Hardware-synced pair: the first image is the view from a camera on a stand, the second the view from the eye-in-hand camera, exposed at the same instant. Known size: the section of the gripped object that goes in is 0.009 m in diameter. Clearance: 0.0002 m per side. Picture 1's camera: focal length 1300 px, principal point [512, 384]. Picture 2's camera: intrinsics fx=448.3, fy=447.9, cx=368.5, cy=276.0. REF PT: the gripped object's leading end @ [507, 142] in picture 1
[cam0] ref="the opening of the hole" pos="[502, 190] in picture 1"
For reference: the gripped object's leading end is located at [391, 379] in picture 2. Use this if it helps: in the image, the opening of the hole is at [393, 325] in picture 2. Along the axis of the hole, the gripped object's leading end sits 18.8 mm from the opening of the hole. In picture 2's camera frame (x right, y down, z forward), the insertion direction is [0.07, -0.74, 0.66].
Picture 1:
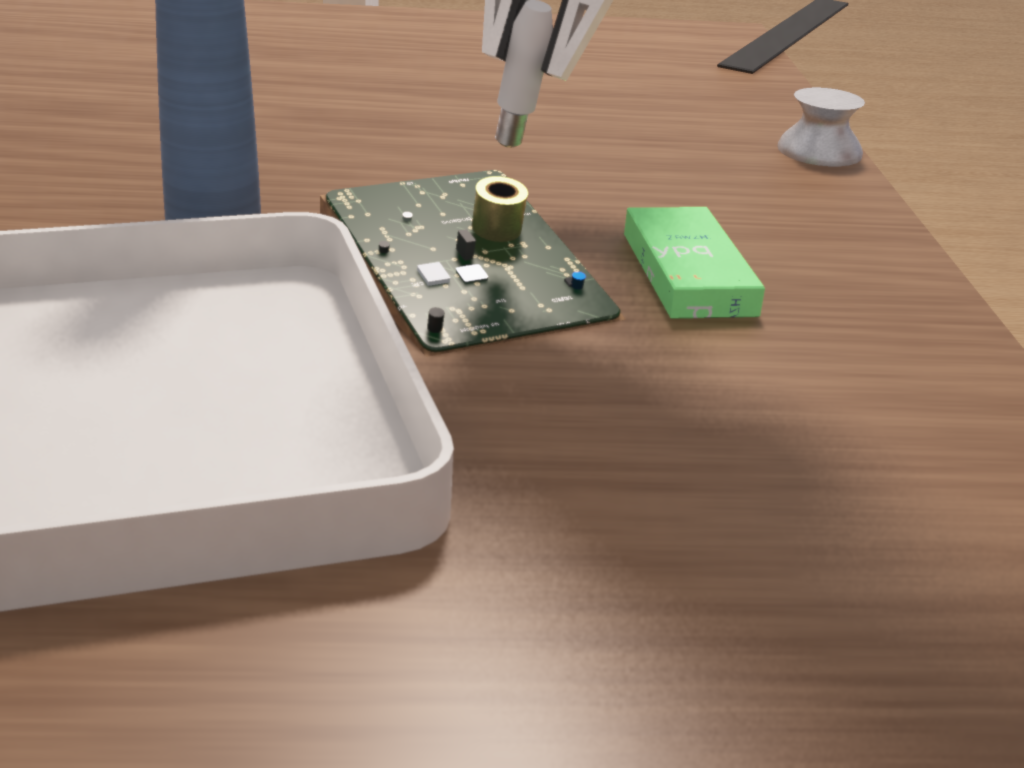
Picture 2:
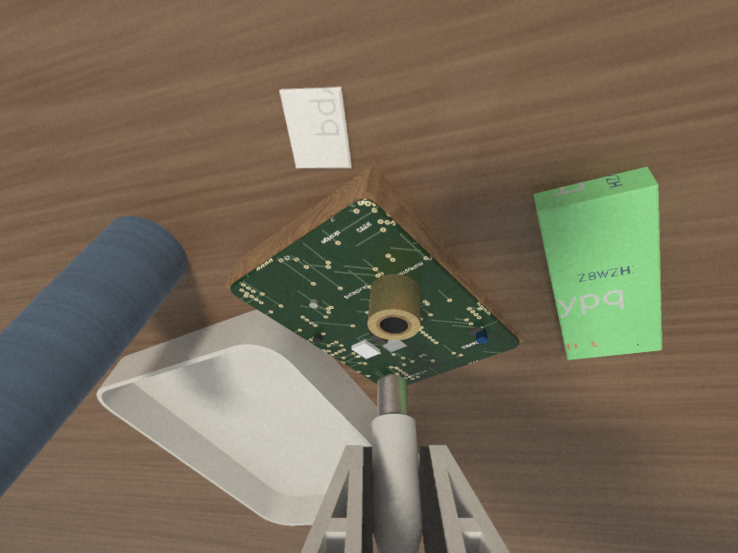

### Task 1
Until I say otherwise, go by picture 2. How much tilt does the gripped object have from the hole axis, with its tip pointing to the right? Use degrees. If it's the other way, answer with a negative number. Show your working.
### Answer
Tip at [391, 379]
30 mm back along its center line: [395, 482]
If it were straight, that would be at [387, 482]
The difference has a component of 7.9 px to the right
At about 3.86 px/mm, that's 7.9 / 3.86 = 2.0 mm
Its back end leans asin(2.0 / 30) = 4° that way, so its tip points to the left
Answer: -4
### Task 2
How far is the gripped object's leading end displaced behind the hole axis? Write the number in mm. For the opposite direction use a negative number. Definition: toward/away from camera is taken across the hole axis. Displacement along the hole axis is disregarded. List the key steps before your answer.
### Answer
Picture 2: tip at [391, 379], hole at [393, 325]
Picture 1: tip at [507, 142], hole at [502, 190]
Let g be the gap along the axis, d the offset away from picture 2's camera, and s the offset to the right in picture 2
s ≈ 0.0 mm
In picture 2 it looks 16.3 mm out along the axis: 0.81 g + 0.58 d = 16.3
In picture 1 it looks 15.5 mm out along the axis: 0.87 g - 0.49 d - 0.09 s = 15.5
Solving: g = 18.8 mm, d = 1.8 mm
Answer: 1.8
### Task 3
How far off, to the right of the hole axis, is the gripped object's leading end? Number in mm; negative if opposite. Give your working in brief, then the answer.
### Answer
Tip at [391, 379], hole at [393, 325]
Gap along the axis ≈ 18.8 mm
Pushed straight in, it lands at [393, 328]
Its miss has a component of 0.1 px to the left
Scale that way ≈ 3.03 px/mm
Offset = 0.1 / 3.03 = 0.0 mm
Answer: 0.0
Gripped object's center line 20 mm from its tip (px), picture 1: [520, 87]
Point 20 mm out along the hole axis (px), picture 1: [509, 137]
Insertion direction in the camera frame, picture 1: [-0.13, 0.77, 0.62]
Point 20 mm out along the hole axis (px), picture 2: [391, 379]
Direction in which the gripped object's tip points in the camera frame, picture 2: [0.00, -0.74, 0.67]
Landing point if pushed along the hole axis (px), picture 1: [500, 192]
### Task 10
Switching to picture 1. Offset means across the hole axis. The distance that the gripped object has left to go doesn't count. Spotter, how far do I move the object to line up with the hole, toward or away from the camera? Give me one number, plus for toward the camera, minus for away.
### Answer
-1.7 mm
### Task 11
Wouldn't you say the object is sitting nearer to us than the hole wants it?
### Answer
Yes
